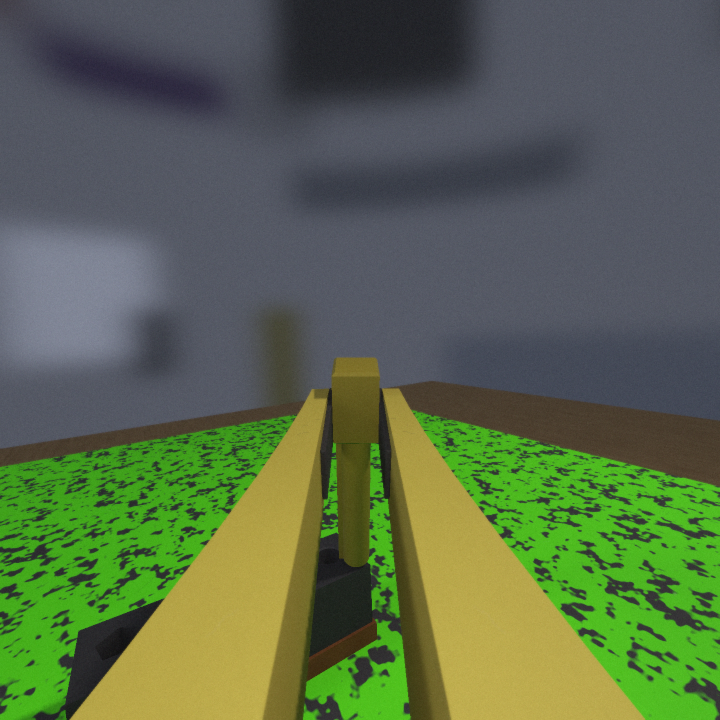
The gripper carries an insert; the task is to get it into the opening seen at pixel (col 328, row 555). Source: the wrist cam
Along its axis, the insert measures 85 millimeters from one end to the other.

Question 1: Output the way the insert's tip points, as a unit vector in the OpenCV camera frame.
[0.00, 0.93, 0.36]
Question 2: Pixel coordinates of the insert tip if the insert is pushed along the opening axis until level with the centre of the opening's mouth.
(356, 562)
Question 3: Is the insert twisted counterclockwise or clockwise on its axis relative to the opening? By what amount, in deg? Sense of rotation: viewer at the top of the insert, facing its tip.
32° clockwise
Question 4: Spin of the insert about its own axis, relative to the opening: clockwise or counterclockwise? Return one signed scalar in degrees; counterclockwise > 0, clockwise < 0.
-32
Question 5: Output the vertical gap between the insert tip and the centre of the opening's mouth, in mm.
3
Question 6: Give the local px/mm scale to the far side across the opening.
1.5
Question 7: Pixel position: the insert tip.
(356, 555)
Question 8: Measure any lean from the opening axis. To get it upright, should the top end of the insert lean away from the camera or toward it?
away
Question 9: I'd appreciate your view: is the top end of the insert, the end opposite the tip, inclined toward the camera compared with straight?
Yes
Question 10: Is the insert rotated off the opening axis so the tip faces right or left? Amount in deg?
1° left
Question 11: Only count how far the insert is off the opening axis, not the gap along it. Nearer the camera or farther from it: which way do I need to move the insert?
Farther from it.
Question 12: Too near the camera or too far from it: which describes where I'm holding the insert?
Too near the camera.
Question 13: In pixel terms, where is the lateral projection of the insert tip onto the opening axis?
(327, 548)
